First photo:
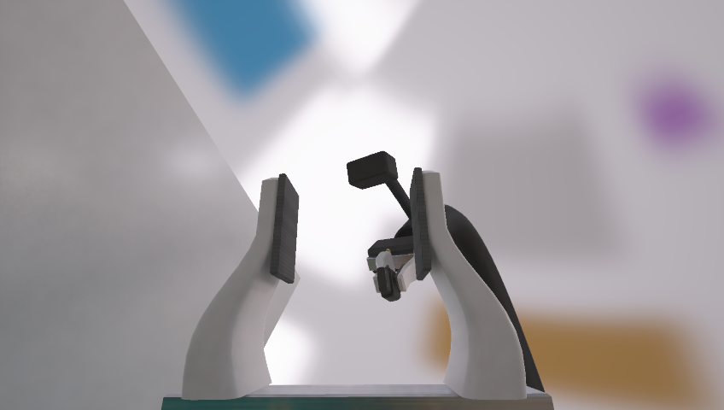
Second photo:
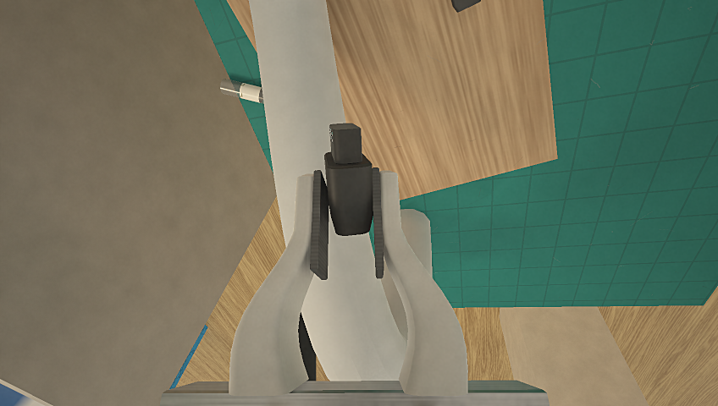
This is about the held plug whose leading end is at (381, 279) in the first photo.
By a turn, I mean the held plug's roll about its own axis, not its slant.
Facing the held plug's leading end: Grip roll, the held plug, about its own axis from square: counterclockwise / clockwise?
counterclockwise
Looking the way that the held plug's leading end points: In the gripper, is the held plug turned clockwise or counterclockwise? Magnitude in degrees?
clockwise, 10 degrees
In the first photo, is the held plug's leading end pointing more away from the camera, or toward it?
toward
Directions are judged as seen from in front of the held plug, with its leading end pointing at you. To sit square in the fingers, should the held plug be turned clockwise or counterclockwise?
clockwise
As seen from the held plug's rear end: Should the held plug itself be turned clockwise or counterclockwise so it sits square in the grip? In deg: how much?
counterclockwise, 10 degrees
